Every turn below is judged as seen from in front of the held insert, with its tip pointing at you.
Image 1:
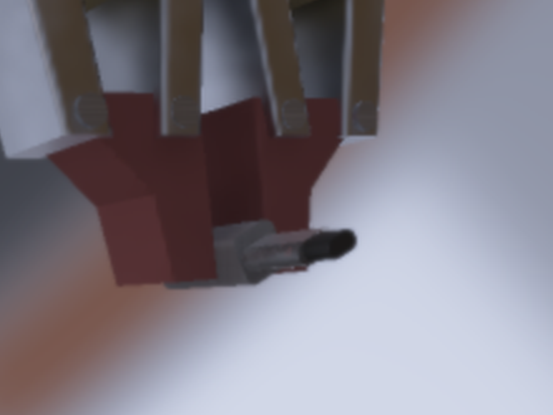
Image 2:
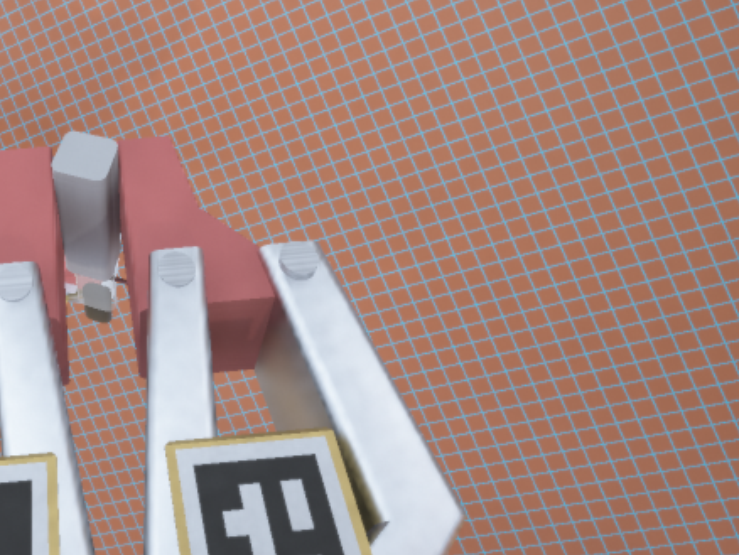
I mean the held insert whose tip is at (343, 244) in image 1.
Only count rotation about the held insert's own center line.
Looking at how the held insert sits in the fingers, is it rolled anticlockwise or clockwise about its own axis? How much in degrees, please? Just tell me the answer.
anticlockwise, 23°
